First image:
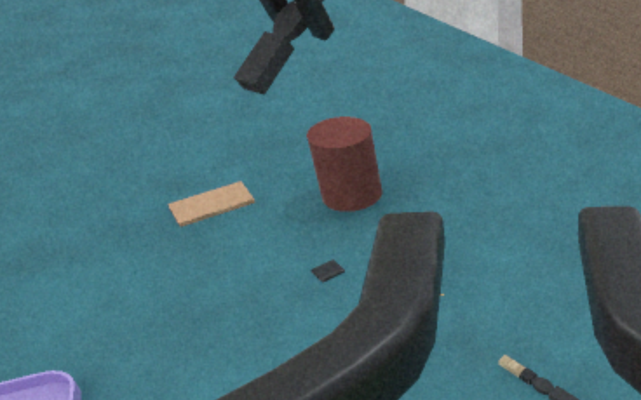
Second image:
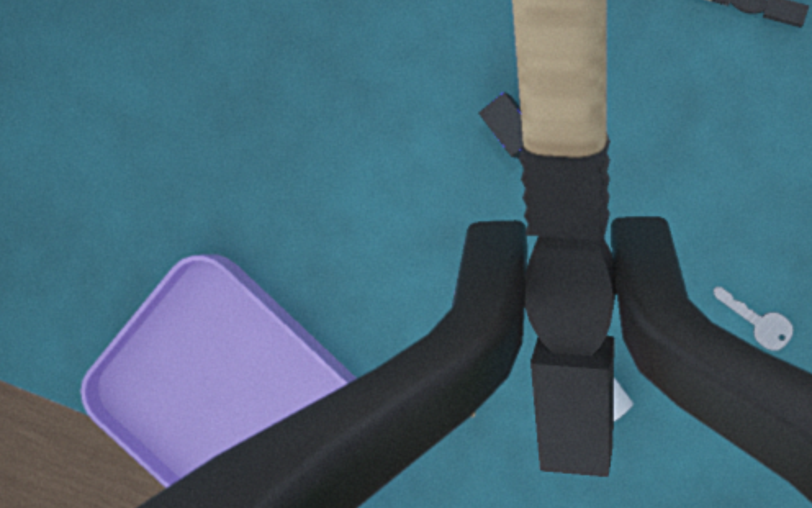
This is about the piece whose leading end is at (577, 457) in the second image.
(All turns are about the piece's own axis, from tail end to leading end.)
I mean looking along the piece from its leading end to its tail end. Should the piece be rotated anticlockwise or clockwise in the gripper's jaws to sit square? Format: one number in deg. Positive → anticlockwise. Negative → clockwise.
-10
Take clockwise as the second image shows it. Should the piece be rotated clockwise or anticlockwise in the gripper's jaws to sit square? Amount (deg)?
anticlockwise, 10°
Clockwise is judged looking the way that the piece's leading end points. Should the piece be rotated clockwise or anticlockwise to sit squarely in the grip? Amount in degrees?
anticlockwise, 10°
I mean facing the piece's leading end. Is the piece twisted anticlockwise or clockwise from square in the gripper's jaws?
anticlockwise
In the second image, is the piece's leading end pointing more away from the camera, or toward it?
away
